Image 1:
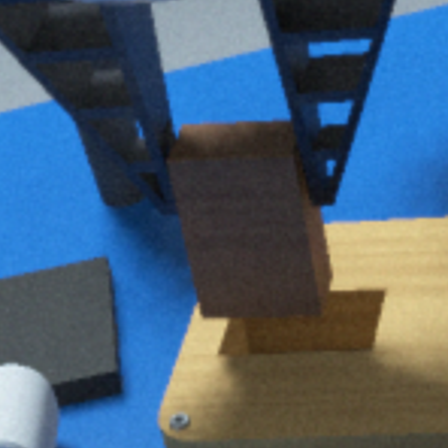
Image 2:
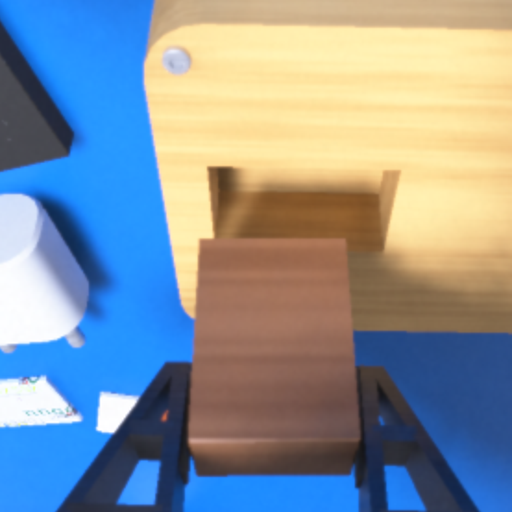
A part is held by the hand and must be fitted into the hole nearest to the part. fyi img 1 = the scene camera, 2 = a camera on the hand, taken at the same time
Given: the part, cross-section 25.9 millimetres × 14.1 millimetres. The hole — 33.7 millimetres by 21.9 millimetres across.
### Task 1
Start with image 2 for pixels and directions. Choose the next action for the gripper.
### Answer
Shift the part 5.4 mm right and 3.6 mm toward the camera. Then push it straight in.
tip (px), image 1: (268, 299)
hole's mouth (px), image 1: (302, 321)
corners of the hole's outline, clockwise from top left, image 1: (236, 295), (387, 288), (372, 349), (216, 356)
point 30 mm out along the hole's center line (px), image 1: (277, 205)
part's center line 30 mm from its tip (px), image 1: (244, 179)
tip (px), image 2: (272, 262)
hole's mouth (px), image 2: (301, 212)
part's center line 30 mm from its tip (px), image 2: (273, 405)
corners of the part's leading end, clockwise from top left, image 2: (201, 238), (343, 238), (336, 284), (206, 284)
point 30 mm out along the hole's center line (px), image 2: (302, 347)
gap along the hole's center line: 9.0 mm
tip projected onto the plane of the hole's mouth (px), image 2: (272, 225)
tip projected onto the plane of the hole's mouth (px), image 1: (275, 333)

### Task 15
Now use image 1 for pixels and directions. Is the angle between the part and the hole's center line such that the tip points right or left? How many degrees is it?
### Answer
left, 1.2°
